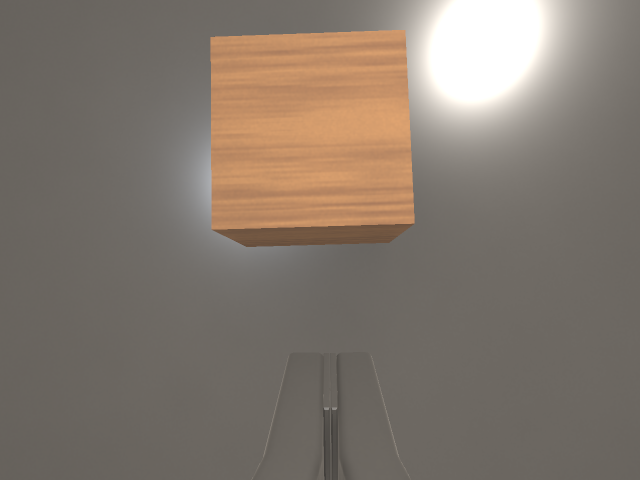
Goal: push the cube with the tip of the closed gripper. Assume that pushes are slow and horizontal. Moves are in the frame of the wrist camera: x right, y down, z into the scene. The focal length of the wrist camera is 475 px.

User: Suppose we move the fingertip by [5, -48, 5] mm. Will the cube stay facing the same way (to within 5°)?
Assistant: No

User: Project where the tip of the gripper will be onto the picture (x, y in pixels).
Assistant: [354, 158]

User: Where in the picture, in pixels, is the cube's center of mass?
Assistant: [313, 155]

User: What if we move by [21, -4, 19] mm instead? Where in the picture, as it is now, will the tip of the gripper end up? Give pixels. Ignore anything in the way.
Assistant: [412, 345]

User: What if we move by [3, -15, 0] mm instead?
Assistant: [343, 316]

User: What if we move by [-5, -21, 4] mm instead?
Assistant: [307, 286]

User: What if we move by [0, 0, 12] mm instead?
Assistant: [329, 371]

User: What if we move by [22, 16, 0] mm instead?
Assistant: [437, 464]

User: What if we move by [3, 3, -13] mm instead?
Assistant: [346, 426]

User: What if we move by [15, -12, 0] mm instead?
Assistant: [404, 330]

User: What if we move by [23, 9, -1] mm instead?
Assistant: [443, 430]
